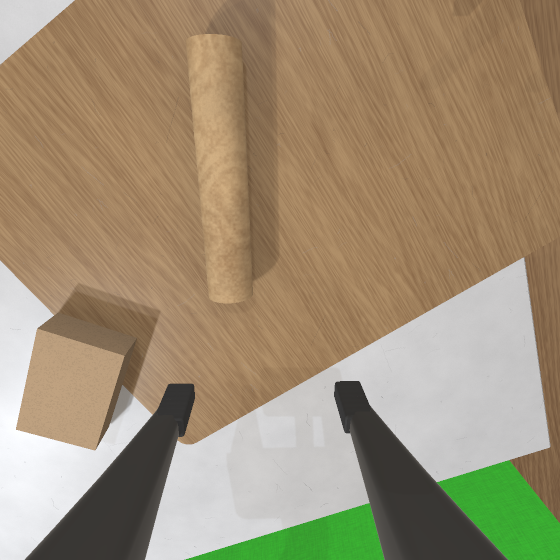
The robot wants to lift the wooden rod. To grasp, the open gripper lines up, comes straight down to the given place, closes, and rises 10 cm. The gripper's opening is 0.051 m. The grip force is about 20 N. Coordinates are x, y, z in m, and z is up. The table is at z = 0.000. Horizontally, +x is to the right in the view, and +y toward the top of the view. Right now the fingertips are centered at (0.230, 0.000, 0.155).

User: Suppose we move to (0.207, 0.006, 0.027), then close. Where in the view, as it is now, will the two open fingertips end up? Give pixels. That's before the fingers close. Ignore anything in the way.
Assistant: (195, 268) and (268, 268)

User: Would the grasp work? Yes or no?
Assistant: No

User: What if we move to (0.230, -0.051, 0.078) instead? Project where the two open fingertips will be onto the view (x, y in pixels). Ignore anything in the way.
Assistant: (225, 380) and (306, 379)

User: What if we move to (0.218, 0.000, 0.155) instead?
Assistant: (161, 391) and (302, 389)

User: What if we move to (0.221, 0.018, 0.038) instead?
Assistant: (212, 256) and (289, 256)
